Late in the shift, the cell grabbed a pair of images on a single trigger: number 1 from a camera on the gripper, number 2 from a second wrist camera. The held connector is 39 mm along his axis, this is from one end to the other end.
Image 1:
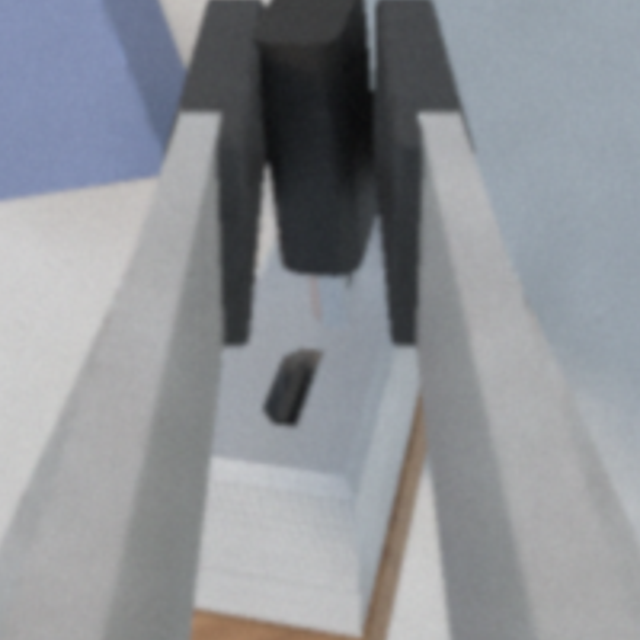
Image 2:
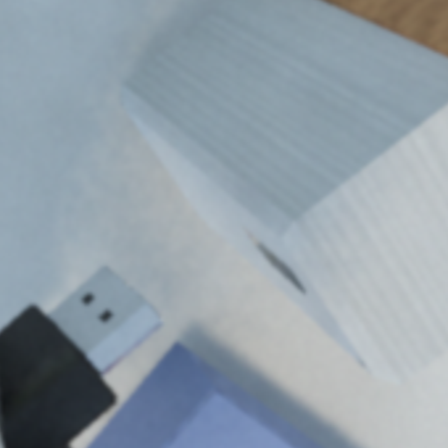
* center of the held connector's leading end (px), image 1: (339, 289)
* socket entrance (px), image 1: (291, 384)
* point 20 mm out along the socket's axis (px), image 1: (282, 255)
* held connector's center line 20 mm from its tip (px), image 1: (325, 154)
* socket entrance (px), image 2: (276, 263)
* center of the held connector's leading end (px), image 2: (137, 296)
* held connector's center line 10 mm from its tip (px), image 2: (69, 355)
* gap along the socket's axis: 14.4 mm
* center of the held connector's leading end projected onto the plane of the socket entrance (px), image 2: (242, 215)
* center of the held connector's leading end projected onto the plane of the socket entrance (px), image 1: (343, 381)
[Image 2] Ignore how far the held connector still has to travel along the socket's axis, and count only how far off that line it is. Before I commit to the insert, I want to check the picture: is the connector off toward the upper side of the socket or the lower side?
It's off toward the upper side in the picture.
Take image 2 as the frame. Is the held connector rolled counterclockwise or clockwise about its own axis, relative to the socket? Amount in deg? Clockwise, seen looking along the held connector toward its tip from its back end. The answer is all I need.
counterclockwise, 1 degree
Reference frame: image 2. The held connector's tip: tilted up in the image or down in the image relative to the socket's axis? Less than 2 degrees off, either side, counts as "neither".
up
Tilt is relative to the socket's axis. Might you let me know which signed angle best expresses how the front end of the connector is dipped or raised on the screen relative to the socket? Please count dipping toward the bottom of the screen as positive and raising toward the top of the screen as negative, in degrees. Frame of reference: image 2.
-3°
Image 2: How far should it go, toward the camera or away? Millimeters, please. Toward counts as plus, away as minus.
-1.4 mm
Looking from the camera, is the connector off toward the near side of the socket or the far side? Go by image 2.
Near side
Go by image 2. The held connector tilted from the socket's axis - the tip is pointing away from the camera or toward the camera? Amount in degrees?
away, 3 degrees
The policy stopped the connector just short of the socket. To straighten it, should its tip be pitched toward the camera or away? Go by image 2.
Its tip should be pitched toward the camera.
